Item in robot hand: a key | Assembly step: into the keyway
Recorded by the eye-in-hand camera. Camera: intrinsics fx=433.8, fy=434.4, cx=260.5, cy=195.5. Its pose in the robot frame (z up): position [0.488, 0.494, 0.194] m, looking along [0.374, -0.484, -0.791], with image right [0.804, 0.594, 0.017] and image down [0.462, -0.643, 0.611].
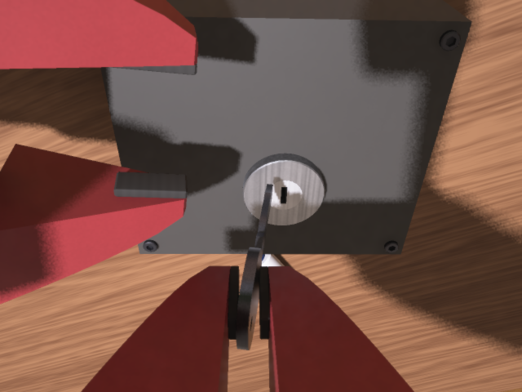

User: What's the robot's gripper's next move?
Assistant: Tilt the key's tail end 9.3° right and 5.8° toward the camera, pivoting on its leading end. Move the key 5 mm right and 11 mm away from the camera. Then push it straight in.
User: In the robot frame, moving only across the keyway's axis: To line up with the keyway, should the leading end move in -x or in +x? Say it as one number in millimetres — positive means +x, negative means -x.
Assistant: 11
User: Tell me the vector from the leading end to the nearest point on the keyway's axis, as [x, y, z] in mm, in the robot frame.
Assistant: [10.6, -4.8, 0.0]
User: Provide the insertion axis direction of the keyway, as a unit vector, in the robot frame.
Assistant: [0.00, 0.00, -1.00]
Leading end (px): [269, 186]
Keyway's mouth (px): [283, 195]
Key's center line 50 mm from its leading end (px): [247, 313]
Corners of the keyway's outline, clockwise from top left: [281, 186], [287, 186], [286, 203], [280, 203]
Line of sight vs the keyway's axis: 37.8°
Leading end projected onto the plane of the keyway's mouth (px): [269, 173]
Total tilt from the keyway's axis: 11.0°
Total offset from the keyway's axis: 12 mm
